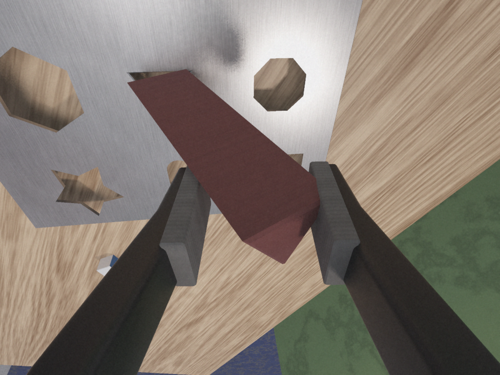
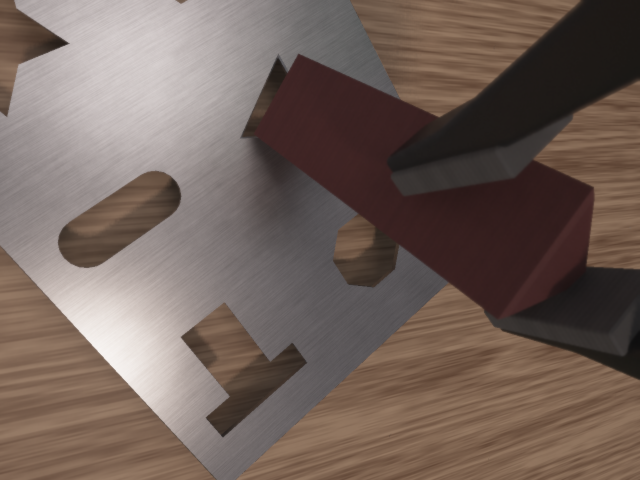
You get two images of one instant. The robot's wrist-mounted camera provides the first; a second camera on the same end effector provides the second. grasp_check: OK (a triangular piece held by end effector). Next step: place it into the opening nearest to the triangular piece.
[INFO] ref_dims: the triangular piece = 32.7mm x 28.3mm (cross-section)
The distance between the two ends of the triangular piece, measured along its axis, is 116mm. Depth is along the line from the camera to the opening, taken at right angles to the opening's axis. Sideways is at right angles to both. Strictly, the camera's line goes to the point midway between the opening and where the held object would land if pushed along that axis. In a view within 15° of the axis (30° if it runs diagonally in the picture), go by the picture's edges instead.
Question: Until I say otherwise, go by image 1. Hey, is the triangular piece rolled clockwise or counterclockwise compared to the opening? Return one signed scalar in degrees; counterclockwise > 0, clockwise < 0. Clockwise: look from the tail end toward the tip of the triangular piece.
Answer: 2
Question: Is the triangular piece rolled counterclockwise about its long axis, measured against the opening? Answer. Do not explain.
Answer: yes
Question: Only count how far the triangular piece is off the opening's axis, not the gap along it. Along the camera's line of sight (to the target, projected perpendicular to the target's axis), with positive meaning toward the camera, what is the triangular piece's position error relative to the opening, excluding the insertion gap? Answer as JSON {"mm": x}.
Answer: {"mm": 1.4}
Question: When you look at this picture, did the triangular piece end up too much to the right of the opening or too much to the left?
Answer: left
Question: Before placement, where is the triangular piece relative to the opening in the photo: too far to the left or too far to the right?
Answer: It's too far to the left.
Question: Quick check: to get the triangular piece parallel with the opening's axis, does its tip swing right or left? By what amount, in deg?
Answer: right, 25 degrees
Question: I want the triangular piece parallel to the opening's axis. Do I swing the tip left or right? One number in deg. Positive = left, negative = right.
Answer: -25
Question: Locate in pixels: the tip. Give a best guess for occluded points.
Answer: [161, 91]
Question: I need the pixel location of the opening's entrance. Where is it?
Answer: [163, 90]
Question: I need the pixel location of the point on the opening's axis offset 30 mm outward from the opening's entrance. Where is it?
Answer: [155, 111]
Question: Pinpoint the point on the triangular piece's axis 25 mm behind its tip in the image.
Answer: [178, 110]
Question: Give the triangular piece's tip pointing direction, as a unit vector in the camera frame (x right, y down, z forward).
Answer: [-0.54, -0.60, 0.59]
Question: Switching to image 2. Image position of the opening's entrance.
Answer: [282, 109]
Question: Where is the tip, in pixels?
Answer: [292, 105]
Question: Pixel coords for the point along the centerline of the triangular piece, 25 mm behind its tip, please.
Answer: [329, 127]
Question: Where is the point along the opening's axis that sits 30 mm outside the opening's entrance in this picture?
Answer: [314, 97]
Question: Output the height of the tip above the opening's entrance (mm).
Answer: 6.9 mm
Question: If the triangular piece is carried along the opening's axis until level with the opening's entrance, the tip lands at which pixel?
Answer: [285, 107]
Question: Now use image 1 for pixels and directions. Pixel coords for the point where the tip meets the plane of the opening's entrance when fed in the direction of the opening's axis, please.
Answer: [162, 87]
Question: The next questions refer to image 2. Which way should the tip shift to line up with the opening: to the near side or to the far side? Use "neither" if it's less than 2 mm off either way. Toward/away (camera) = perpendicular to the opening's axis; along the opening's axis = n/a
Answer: neither
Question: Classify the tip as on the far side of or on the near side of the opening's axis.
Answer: far side
